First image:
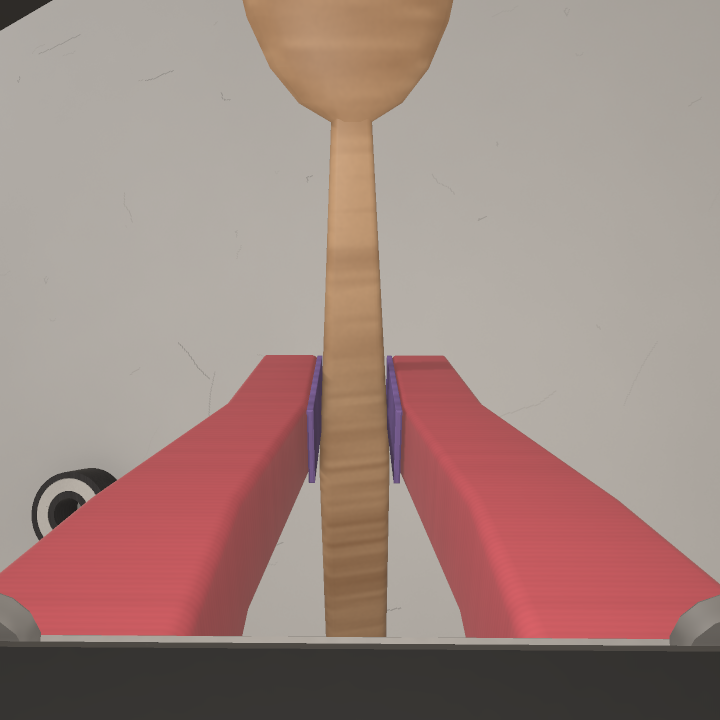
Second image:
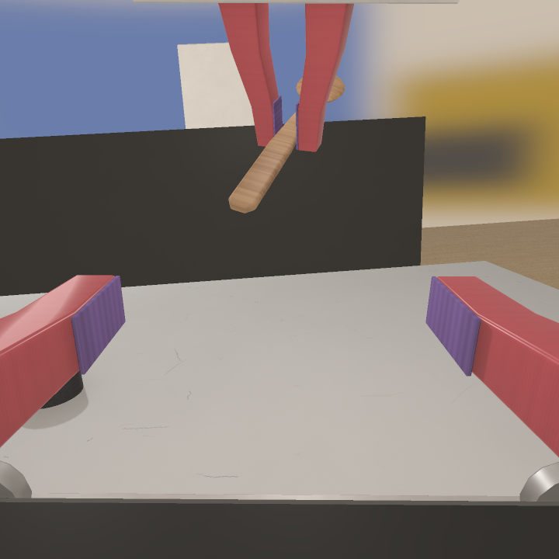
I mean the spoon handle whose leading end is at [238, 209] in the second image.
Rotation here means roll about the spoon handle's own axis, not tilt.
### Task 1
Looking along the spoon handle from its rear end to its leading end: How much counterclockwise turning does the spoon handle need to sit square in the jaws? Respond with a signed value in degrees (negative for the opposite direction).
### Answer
-10
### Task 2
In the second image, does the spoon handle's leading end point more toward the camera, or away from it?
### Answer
Toward
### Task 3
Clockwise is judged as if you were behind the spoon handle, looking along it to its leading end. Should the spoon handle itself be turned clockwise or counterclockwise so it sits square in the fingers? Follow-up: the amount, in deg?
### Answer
10 degrees clockwise
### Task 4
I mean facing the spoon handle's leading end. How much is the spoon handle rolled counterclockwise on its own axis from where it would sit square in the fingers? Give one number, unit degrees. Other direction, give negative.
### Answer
-10
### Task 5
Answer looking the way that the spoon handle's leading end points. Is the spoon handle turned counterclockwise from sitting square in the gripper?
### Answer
Yes
